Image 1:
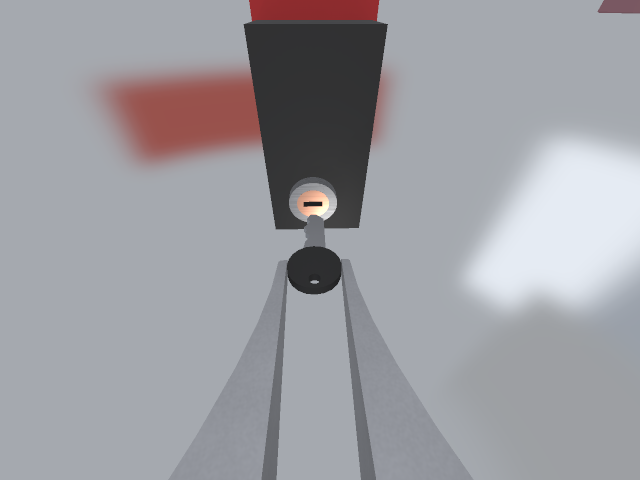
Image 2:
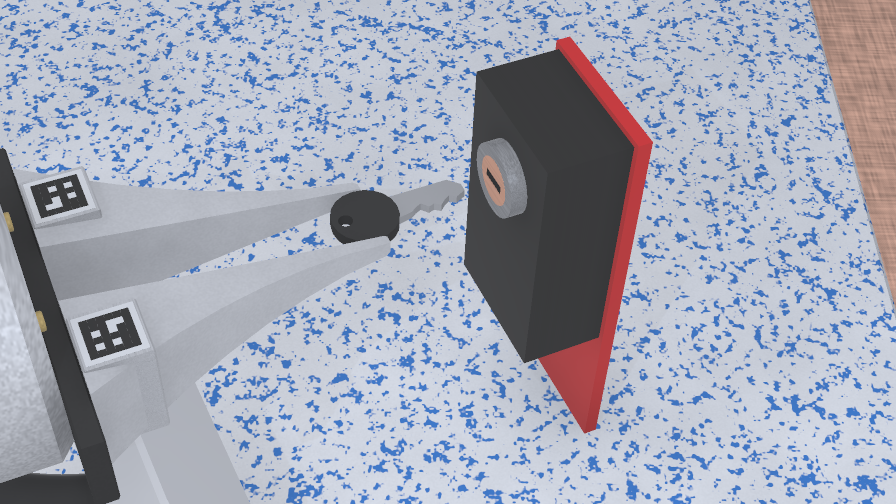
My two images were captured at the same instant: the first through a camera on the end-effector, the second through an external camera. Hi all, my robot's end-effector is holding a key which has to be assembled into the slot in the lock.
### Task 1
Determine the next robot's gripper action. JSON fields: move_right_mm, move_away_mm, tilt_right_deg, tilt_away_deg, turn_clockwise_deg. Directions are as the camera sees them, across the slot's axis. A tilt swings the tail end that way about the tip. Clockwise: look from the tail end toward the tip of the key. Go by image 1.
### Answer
{"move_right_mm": 0.0, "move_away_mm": 0.0, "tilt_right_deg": 0, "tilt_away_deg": 0, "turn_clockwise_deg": 0}
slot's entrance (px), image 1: [313, 204]
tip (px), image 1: [313, 217]
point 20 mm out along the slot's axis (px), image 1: [313, 233]
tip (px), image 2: [462, 190]
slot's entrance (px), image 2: [493, 180]
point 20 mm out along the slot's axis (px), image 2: [427, 200]
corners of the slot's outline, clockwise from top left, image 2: [487, 166], [500, 187], [500, 194], [486, 173]
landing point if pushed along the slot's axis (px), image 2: [493, 180]
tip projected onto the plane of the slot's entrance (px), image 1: [313, 204]
